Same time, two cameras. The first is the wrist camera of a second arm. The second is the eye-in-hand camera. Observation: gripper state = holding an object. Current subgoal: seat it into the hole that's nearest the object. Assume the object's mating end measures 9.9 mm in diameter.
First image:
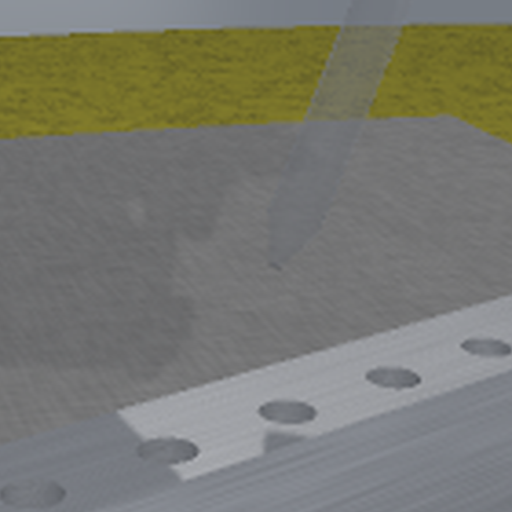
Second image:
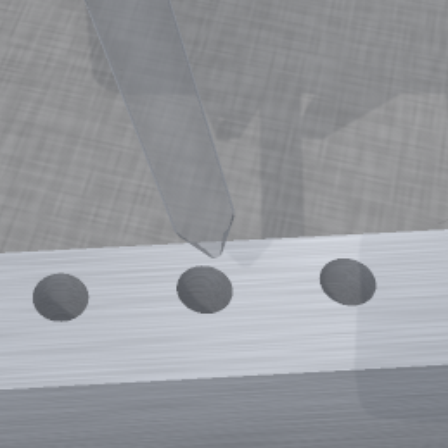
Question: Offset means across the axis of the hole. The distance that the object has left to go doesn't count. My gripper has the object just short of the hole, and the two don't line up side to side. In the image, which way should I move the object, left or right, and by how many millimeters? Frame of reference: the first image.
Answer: Right, 3.5 mm
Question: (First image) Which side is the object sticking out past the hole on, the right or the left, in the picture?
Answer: left
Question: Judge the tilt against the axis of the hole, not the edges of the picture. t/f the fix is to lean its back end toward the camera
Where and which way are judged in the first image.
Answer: true
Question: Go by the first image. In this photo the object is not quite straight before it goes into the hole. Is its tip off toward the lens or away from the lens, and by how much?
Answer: Toward the lens, 7°
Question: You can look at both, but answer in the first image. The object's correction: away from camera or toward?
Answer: Toward the camera.
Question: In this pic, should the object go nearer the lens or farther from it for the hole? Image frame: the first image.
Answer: Nearer
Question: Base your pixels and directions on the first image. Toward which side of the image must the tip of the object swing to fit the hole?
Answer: Right
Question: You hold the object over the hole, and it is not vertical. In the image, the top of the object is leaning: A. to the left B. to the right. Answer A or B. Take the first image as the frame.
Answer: B
